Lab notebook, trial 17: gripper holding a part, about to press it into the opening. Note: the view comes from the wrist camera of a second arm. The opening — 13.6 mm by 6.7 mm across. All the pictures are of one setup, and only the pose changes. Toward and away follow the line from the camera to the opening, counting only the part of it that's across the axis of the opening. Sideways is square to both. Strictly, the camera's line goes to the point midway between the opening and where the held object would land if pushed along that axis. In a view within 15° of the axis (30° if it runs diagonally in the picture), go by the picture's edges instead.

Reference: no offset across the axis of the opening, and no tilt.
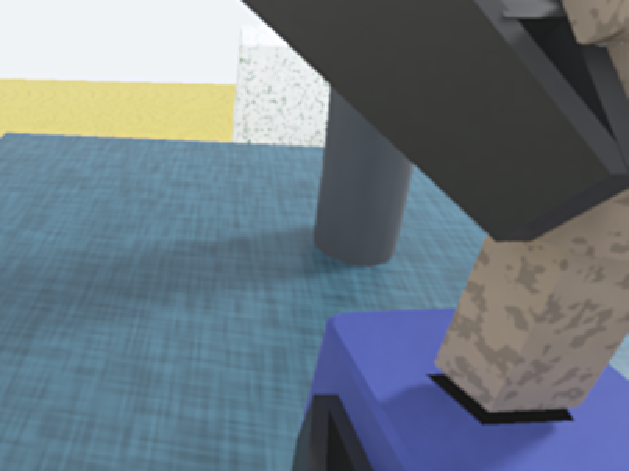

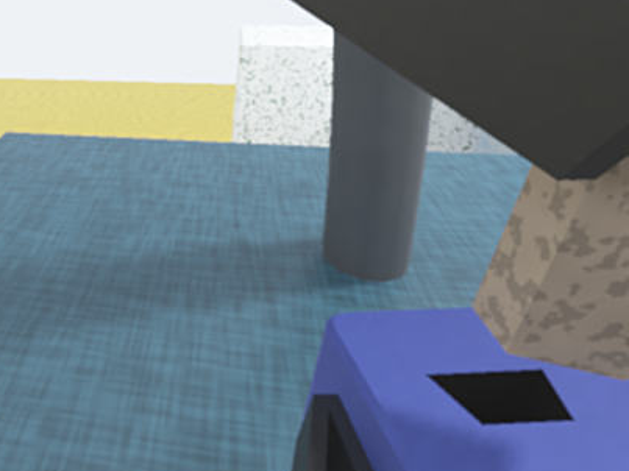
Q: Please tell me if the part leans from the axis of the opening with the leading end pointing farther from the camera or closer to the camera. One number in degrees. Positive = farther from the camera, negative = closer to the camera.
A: 0

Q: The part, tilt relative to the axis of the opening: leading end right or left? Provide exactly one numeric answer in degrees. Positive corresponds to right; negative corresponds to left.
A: 0

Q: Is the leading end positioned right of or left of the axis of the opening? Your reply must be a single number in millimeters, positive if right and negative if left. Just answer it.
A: 1.4
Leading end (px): (553, 344)
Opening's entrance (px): (505, 395)
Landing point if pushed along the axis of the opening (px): (522, 400)

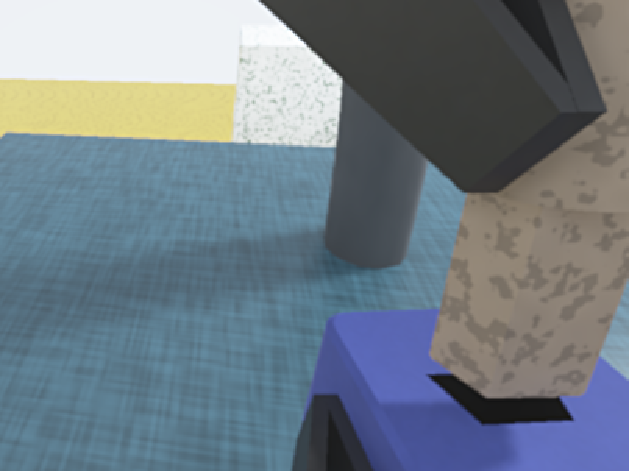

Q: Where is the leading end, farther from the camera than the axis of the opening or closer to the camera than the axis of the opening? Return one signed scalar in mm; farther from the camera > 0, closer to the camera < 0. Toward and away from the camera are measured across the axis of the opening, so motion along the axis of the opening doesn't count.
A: -2.0

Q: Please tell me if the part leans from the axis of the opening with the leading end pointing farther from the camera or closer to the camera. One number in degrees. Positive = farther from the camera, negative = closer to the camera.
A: -6

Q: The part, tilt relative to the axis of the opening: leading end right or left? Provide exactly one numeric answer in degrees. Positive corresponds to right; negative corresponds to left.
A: 7

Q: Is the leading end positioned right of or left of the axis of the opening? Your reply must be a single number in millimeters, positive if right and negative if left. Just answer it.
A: -0.4
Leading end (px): (510, 376)
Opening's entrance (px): (505, 395)
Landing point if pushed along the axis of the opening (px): (495, 404)

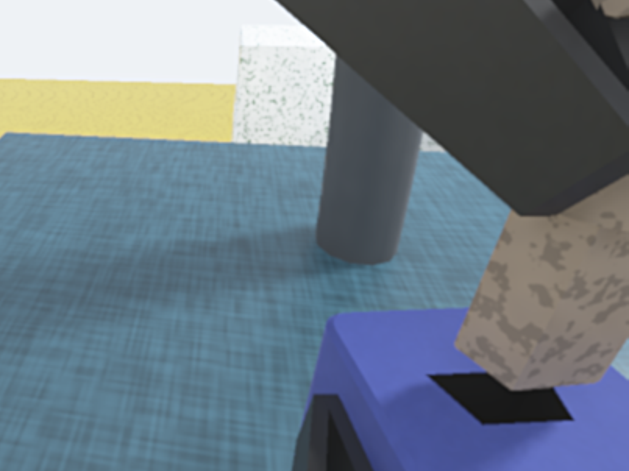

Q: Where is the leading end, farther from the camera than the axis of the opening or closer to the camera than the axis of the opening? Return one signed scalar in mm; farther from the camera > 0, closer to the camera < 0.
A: 2.8

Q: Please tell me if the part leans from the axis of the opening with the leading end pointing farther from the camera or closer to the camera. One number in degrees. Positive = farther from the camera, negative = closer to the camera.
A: 0

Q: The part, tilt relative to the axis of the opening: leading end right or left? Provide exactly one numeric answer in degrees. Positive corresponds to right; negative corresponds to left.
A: 0

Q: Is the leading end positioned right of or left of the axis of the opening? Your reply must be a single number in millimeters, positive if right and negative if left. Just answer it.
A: 0.5
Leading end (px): (529, 364)
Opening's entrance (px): (505, 395)
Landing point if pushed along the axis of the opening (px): (518, 384)
